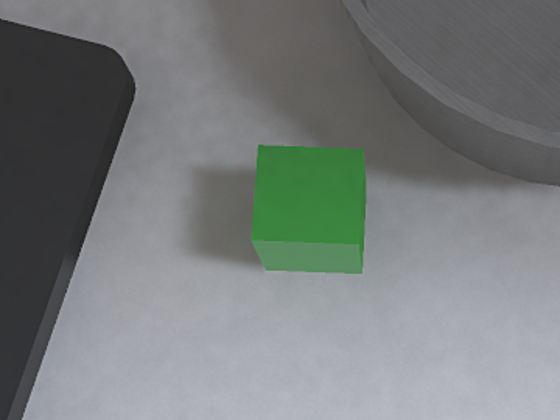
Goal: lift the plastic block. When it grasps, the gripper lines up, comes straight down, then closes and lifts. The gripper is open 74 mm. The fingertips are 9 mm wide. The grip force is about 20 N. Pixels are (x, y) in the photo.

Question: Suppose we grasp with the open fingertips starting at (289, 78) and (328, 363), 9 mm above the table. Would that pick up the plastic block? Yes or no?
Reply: Yes
